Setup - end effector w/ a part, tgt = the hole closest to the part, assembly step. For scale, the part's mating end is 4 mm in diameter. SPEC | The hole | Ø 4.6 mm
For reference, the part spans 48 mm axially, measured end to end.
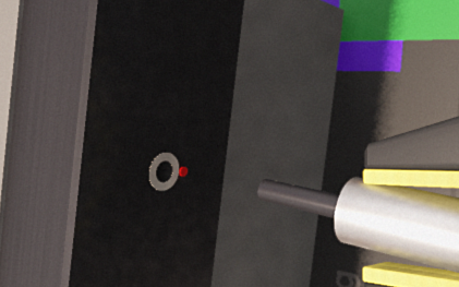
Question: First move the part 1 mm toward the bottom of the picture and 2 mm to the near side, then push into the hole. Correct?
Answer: No. That move goes the wrong way. Tilt the part's rear end 3.4° to the near side, pivoting on its tip. Shift the part 1 mm toward the bottom of the picture and 2 mm to the far side. Then guide it straight in.
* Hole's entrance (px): [164, 171]
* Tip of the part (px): [261, 189]
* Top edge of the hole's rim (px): [167, 160]
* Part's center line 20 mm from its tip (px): [361, 212]
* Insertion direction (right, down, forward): [-0.84, -0.14, 0.53]
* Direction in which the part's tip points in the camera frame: [-0.86, -0.16, 0.48]
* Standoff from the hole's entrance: 27 mm
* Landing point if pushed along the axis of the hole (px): [157, 166]
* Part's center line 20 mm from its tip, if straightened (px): [358, 210]
